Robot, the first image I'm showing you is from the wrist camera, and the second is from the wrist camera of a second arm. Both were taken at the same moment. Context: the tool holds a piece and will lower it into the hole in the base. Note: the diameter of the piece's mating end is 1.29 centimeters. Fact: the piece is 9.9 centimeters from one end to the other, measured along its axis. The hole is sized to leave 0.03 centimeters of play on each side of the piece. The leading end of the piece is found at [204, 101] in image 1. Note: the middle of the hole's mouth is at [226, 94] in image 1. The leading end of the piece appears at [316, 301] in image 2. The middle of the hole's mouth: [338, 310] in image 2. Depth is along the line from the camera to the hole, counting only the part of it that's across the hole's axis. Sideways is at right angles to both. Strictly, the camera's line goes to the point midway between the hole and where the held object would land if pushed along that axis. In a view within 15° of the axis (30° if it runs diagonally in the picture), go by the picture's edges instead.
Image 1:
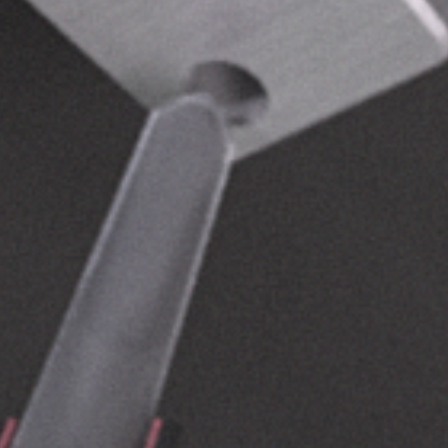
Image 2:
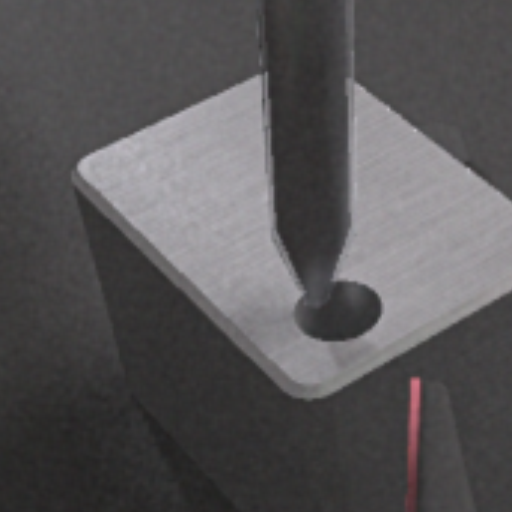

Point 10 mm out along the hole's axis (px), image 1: [213, 139]
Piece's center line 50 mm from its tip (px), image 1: [133, 297]
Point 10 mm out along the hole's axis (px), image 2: [331, 260]
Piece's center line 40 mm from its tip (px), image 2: [306, 41]
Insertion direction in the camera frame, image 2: [0.05, 0.68, 0.73]
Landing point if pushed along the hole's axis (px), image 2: [317, 311]
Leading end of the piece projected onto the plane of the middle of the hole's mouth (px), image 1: [206, 92]

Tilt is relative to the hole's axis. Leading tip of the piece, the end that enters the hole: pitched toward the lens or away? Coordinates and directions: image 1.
Away

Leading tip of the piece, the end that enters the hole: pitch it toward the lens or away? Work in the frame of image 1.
Toward the lens

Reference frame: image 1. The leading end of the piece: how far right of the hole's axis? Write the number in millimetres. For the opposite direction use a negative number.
-2.9
